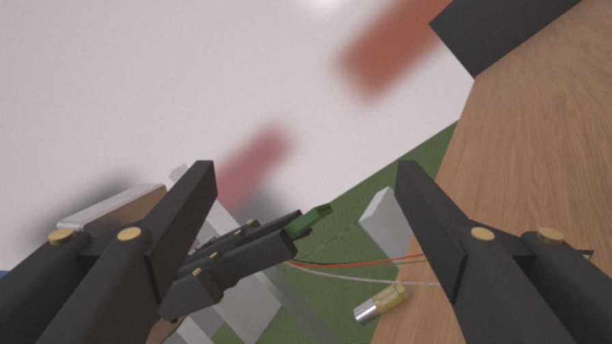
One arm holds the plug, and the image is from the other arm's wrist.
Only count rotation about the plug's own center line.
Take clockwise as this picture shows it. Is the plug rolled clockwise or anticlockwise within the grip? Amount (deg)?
Clockwise, 18.8°
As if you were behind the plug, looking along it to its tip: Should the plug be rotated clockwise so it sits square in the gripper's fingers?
Yes
